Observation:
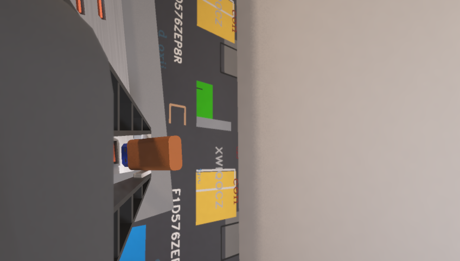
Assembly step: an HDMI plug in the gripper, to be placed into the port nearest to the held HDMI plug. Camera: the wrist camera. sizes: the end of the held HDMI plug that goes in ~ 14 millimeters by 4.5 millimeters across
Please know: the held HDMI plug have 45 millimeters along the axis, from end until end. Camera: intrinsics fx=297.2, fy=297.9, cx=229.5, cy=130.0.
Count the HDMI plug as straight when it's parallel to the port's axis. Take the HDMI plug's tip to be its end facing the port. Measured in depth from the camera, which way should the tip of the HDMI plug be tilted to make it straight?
Away from the camera
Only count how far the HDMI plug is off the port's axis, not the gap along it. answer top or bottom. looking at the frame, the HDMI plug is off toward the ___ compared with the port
bottom
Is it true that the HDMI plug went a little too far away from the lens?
Yes
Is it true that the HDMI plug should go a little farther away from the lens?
No
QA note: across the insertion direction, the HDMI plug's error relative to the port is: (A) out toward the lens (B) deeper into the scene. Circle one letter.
B
